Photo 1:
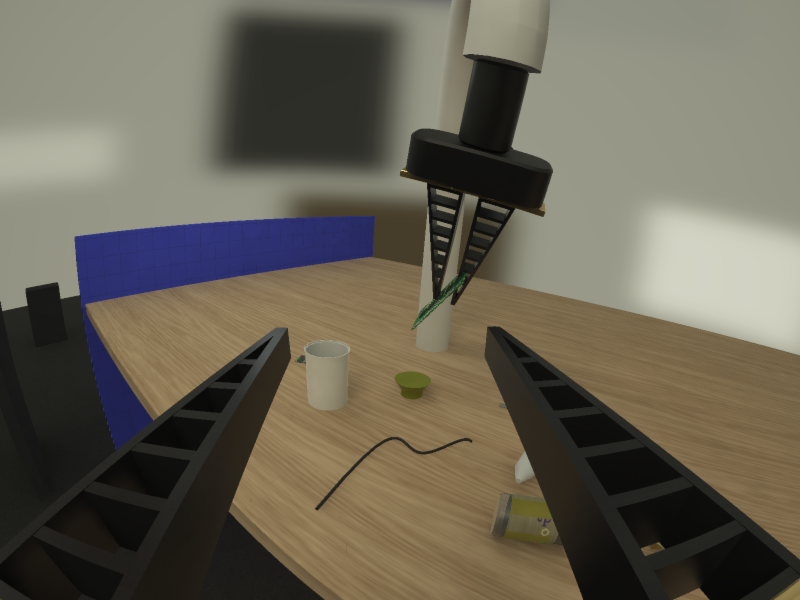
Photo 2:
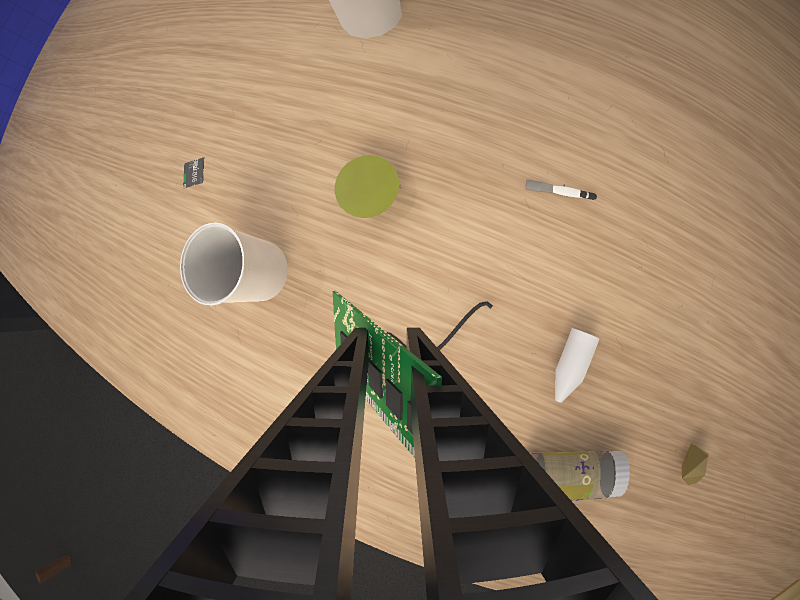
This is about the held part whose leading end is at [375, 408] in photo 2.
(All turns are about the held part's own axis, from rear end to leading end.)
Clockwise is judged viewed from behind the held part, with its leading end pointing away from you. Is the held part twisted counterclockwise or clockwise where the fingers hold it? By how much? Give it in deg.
26° counterclockwise
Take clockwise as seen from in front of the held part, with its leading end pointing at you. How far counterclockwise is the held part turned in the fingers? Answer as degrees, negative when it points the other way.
-26
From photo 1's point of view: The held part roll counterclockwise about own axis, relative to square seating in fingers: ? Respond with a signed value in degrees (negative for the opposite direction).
-26
